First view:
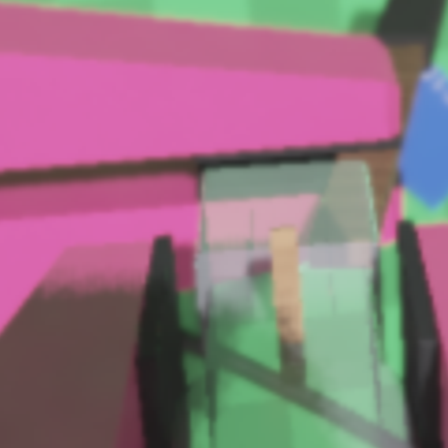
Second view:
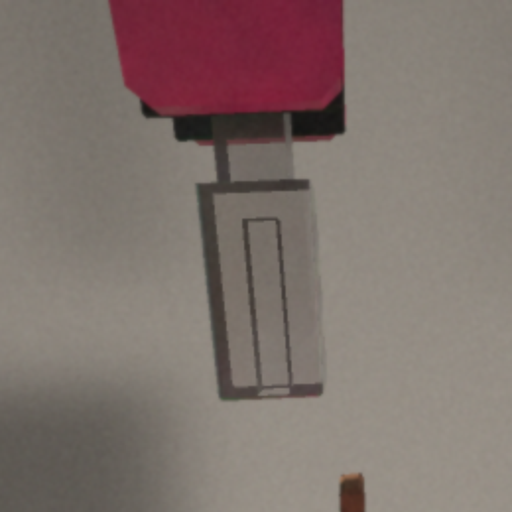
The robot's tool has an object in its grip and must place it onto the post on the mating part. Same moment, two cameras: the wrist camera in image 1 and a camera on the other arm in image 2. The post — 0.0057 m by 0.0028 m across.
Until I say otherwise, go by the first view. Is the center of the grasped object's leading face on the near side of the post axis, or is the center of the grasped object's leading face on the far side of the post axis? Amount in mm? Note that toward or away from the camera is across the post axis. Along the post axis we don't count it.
Near side, 6 mm
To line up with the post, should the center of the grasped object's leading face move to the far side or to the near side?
Far side
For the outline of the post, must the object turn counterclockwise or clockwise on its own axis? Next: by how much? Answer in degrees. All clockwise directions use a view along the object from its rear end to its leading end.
0°
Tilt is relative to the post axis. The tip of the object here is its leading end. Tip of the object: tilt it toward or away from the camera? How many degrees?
Toward, 3°
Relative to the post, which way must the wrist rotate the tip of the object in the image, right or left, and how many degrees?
Right, 8 degrees
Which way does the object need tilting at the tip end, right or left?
Right
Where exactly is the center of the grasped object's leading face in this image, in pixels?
x=288, y=223
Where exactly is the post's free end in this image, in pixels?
x=339, y=257
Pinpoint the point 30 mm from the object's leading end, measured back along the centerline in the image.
x=293, y=381
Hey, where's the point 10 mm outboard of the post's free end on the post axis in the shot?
x=325, y=302
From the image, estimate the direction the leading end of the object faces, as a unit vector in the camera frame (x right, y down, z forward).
[-0.03, -0.40, 0.92]
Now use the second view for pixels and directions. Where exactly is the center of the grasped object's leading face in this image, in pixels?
x=276, y=391
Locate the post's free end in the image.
x=351, y=480
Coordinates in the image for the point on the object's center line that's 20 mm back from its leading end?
x=257, y=169
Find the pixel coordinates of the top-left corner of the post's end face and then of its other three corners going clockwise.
x=341, y=473, x=361, y=472, x=362, y=488, x=341, y=489
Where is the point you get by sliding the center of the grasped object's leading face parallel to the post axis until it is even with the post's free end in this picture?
x=285, y=491
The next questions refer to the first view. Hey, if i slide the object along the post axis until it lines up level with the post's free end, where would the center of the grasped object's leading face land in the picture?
x=305, y=179
